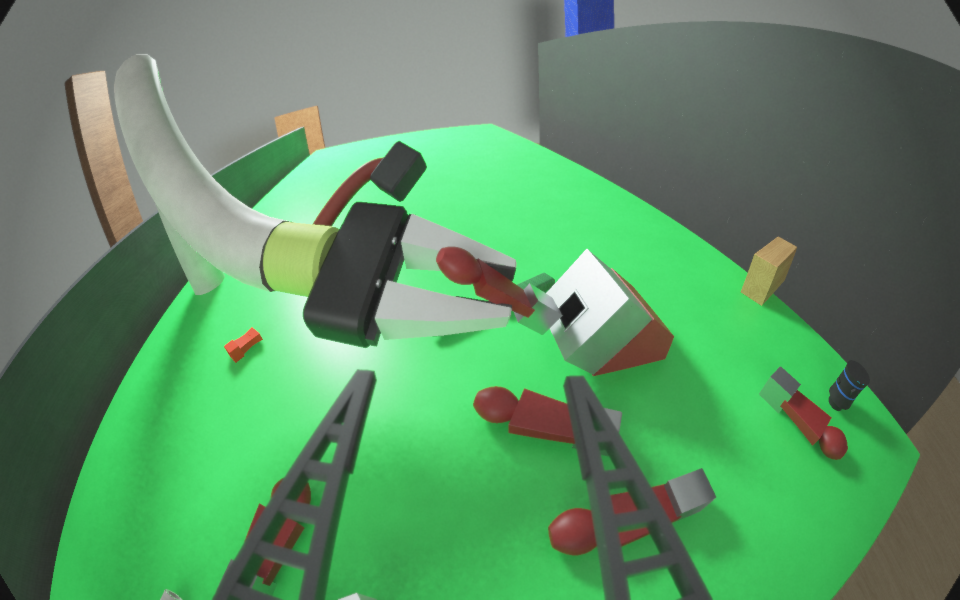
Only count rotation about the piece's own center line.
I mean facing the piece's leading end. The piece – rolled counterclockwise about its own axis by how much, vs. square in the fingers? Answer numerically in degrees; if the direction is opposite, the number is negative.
-29
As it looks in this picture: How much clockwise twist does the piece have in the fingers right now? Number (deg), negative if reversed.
-29
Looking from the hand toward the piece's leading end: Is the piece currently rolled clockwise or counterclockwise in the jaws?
Counterclockwise
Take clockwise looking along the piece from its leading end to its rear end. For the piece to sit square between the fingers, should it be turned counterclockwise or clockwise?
Counterclockwise
